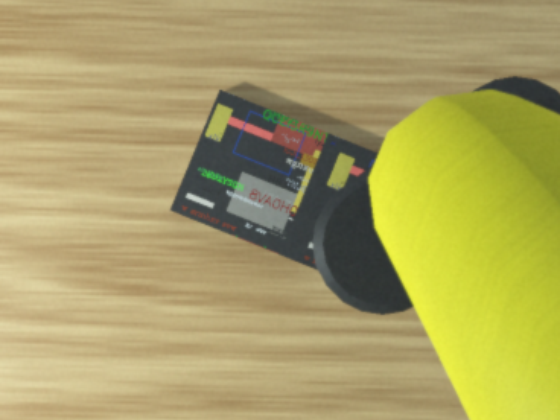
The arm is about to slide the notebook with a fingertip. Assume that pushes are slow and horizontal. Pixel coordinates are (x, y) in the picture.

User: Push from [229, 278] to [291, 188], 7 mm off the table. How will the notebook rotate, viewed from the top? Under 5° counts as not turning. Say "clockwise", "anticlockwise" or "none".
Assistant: none
